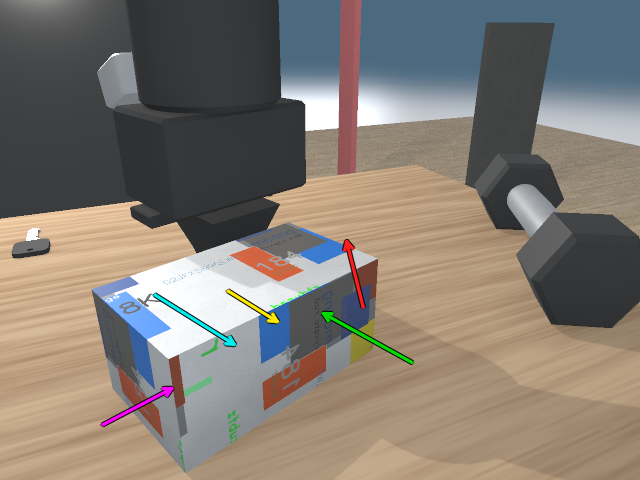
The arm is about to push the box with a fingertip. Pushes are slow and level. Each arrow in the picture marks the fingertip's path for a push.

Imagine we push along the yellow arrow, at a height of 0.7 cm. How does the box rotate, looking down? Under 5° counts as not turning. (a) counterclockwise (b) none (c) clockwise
c

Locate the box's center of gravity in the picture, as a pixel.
(247, 322)
